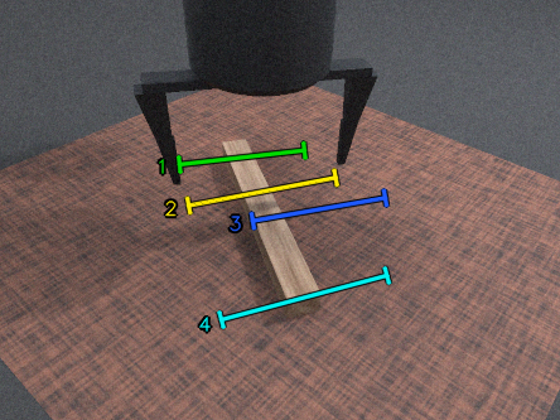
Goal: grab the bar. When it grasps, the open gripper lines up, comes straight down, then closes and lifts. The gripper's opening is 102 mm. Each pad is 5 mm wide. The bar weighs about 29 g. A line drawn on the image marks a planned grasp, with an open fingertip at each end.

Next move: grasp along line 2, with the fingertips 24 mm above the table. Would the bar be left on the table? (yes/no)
yes
